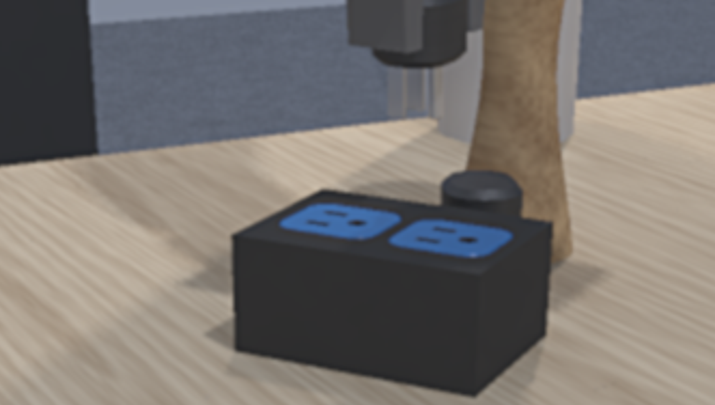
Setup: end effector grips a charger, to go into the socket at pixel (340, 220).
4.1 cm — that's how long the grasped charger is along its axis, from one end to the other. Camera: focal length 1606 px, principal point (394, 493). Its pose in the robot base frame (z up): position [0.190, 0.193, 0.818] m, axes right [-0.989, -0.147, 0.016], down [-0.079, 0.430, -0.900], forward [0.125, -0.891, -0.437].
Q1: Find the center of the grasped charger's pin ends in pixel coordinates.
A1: (419, 115)

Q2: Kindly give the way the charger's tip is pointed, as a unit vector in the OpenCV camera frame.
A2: [0.01, 0.89, 0.46]

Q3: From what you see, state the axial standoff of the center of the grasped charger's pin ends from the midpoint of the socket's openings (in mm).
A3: 28.2 mm

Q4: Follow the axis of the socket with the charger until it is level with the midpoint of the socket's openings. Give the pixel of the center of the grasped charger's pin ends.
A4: (417, 198)

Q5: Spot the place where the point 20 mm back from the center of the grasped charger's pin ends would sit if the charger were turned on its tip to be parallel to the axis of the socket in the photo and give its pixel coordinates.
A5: (421, 54)

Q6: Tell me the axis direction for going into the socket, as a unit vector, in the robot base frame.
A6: [0.00, 0.00, -1.00]

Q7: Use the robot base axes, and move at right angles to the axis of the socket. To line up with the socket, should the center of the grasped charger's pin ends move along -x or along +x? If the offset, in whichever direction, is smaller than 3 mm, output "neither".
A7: +x

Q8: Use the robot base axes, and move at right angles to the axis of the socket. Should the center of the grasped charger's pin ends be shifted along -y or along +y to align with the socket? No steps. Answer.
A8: +y

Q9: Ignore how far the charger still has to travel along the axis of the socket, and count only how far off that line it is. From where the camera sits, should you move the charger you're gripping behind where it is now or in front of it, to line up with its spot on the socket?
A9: In front

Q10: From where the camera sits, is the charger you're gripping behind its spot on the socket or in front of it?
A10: Behind

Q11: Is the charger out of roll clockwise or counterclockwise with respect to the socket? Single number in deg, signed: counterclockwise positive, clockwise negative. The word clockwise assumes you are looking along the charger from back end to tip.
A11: -4

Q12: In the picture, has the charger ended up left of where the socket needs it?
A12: No

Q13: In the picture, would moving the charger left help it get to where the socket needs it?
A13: Yes

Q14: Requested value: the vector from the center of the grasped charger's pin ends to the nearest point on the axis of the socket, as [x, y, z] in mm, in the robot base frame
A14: [21.1, 31.1, 0.0]

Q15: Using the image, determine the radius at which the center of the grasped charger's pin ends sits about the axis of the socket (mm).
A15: 37.6 mm
